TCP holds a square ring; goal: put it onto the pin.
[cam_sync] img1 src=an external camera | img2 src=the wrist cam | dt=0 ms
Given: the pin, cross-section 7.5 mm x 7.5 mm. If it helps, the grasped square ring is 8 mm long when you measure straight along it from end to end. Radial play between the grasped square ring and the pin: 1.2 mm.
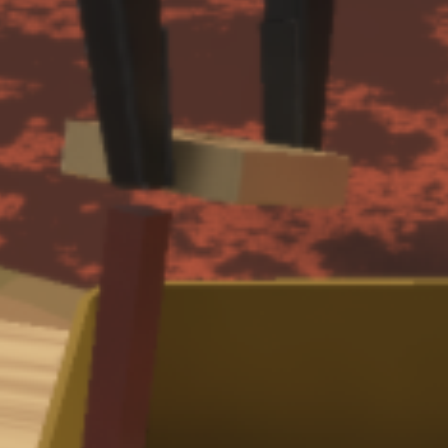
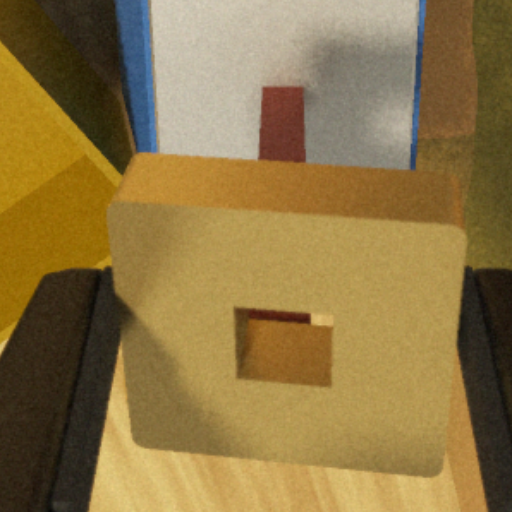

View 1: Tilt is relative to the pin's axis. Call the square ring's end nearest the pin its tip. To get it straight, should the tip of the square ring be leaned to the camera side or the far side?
Lean it 8° to the far side.
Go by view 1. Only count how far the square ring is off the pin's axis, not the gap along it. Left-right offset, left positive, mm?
-10 mm
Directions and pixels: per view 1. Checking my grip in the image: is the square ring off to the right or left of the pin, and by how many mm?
Right, 10 mm
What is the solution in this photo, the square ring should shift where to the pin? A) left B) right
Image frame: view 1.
A
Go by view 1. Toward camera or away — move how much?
9 mm away from the camera.
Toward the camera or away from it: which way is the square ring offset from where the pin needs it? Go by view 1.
Toward
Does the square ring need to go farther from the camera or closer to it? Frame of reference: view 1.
Farther from the camera, by 9 mm.
